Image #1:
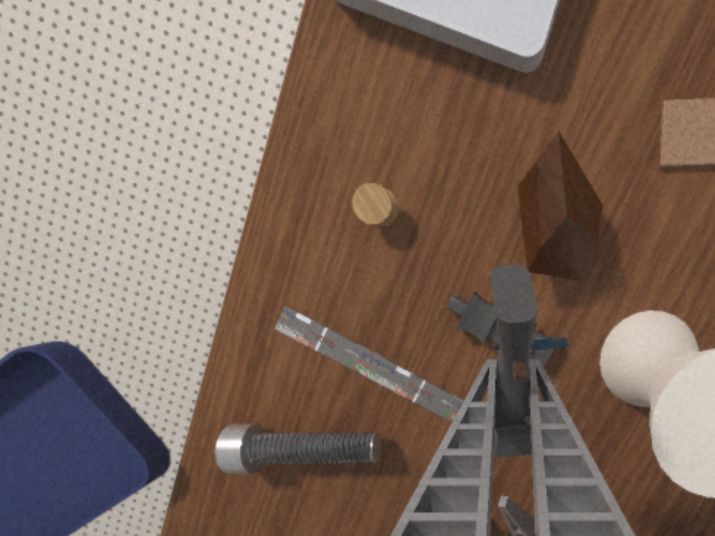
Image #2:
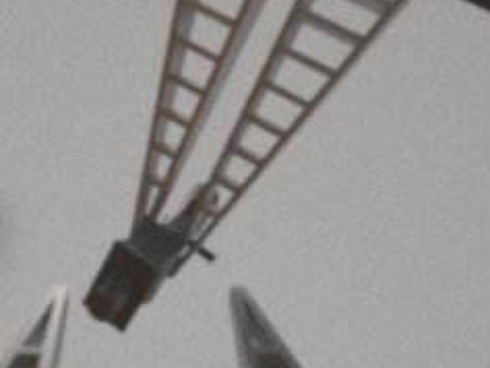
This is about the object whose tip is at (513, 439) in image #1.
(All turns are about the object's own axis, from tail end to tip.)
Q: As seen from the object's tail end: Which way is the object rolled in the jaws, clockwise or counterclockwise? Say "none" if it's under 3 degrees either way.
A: counterclockwise
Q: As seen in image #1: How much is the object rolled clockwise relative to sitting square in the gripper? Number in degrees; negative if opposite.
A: -7
